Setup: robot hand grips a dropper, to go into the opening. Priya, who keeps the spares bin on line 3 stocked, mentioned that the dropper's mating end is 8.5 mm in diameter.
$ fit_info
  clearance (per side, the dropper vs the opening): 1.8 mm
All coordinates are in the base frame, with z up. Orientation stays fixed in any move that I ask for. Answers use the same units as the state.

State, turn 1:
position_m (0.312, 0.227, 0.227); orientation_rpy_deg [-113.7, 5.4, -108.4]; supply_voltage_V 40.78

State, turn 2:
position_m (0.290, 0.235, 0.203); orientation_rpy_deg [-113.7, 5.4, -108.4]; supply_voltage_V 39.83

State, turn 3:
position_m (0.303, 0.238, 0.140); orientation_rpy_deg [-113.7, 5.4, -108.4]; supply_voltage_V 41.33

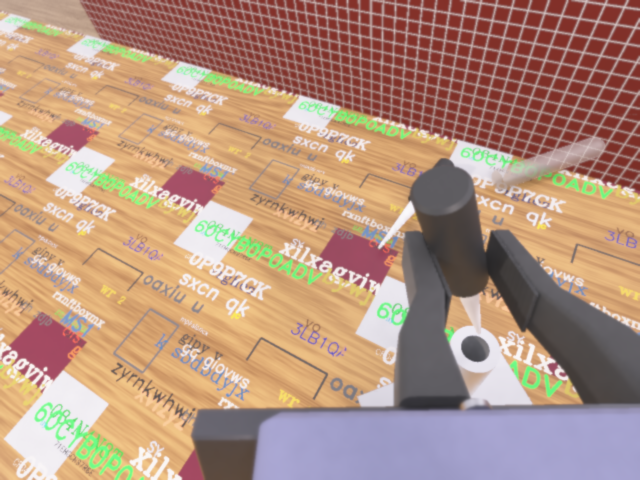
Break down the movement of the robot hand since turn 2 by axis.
(0.013, 0.003, -0.063)
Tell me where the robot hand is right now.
(0.303, 0.238, 0.140)
